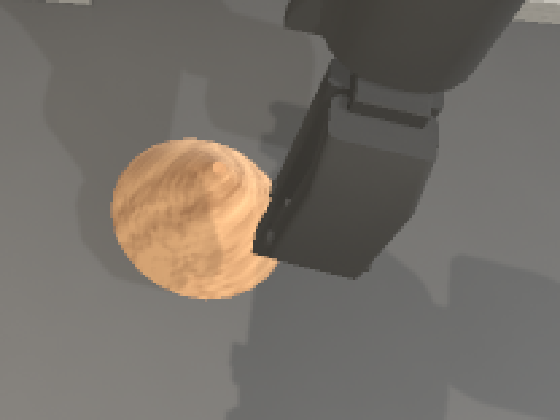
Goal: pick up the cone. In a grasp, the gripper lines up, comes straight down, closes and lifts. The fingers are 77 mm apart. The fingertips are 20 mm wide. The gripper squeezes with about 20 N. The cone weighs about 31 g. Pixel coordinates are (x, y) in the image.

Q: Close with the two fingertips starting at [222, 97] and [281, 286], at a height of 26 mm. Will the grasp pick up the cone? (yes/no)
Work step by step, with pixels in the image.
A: Way in: clear.
The fingers overlap it by 12 mm from their tips.
They meet a corner or a slope.
That's too steep for friction to hold.
Answer: no
